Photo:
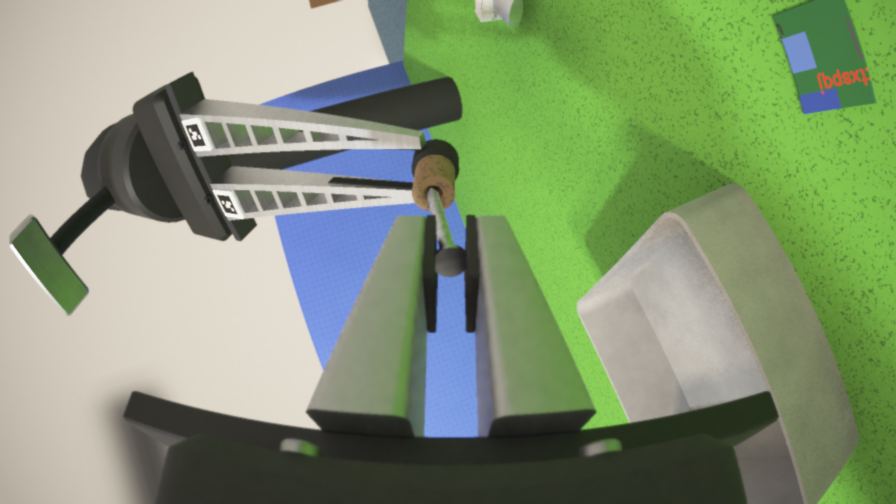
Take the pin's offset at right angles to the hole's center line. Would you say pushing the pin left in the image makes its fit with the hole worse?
Yes

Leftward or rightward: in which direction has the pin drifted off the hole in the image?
Leftward

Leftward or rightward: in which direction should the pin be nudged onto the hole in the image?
Rightward

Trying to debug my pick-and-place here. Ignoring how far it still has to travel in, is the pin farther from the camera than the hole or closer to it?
Closer

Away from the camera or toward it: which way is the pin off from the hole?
toward

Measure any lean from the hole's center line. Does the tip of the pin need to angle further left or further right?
Further right

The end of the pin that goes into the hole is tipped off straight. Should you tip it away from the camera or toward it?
toward

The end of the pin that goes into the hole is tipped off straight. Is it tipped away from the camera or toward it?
away
